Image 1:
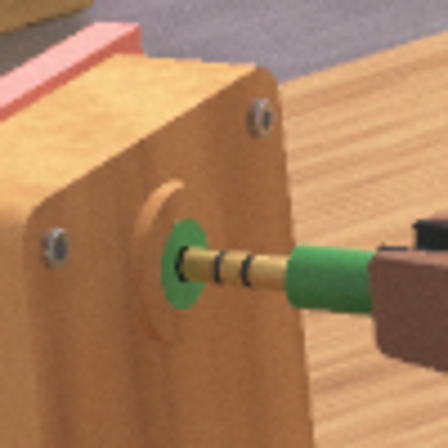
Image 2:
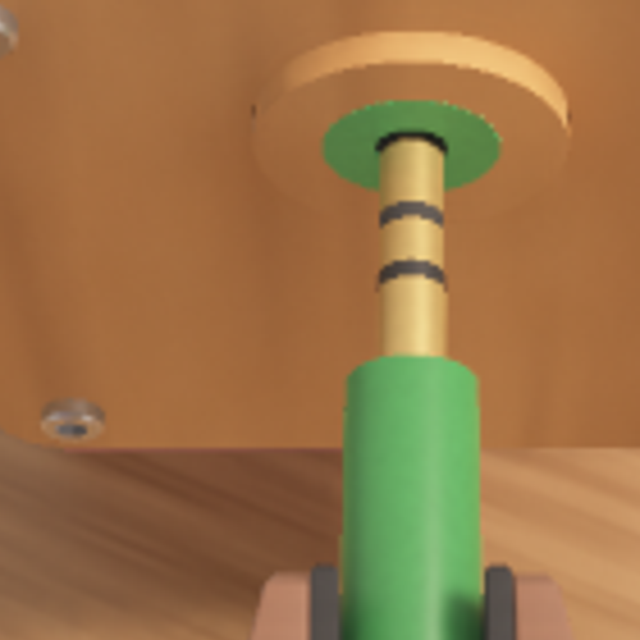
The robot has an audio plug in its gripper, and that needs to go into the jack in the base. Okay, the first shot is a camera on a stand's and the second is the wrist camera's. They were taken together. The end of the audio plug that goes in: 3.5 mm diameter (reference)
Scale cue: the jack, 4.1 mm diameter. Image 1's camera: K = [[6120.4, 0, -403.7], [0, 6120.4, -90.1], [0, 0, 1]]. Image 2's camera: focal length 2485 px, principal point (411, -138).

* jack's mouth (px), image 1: (184, 264)
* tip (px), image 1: (186, 264)
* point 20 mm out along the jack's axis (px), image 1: (349, 281)
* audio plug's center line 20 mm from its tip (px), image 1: (350, 281)
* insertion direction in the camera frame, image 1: [-0.81, -0.06, 0.59]
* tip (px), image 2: (411, 150)
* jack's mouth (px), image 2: (411, 148)
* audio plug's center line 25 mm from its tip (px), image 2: (411, 592)
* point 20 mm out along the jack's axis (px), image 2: (411, 492)
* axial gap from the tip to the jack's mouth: 0.2 mm
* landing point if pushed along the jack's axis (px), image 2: (411, 148)
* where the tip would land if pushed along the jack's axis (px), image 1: (184, 264)
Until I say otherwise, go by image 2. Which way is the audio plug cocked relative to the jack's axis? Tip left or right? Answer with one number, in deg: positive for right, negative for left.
0
